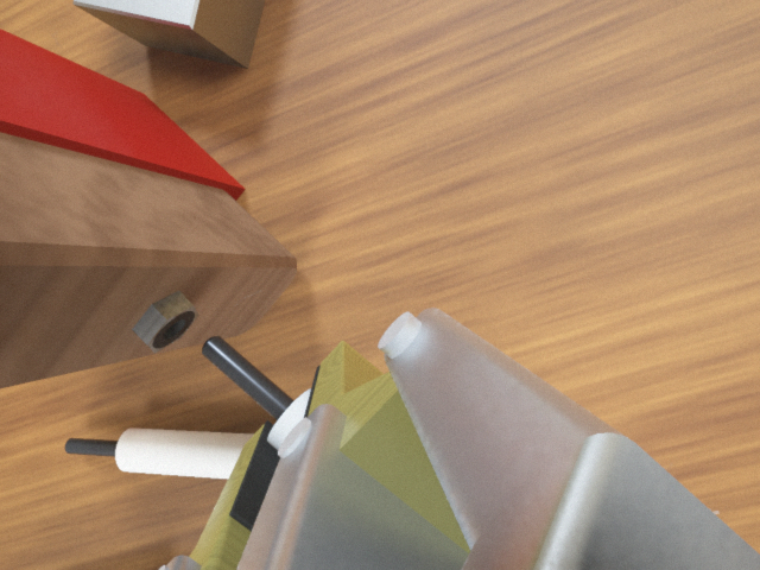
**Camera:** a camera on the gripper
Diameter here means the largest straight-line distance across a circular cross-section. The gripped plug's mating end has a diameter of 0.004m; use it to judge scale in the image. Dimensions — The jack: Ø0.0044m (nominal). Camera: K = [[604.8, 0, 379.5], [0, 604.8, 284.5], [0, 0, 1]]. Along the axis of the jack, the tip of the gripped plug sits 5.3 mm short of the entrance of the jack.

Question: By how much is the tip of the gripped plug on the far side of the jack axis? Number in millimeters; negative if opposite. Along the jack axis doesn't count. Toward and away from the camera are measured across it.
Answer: 1
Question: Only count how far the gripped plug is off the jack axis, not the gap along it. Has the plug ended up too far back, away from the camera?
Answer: Yes
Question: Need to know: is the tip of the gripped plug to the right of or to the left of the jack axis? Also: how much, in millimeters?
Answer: 2 mm right
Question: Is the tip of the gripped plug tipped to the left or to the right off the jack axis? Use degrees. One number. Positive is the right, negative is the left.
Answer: -4
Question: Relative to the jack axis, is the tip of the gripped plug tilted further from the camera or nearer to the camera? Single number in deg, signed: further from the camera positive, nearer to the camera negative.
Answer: 4
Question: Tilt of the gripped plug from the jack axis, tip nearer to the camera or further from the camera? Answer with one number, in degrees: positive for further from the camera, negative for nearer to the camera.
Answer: 4
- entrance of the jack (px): (174, 329)
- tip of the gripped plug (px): (208, 343)
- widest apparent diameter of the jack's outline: 28 px
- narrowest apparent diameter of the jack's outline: 9 px
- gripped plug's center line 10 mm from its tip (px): (253, 382)
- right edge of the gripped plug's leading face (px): (214, 336)
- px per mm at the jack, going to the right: 6.5
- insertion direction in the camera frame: [-0.72, -0.67, 0.17]
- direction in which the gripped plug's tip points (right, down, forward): [-0.77, -0.60, 0.22]
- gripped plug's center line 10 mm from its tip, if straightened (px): (251, 386)
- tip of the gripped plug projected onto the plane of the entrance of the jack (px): (186, 321)
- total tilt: 6 degrees
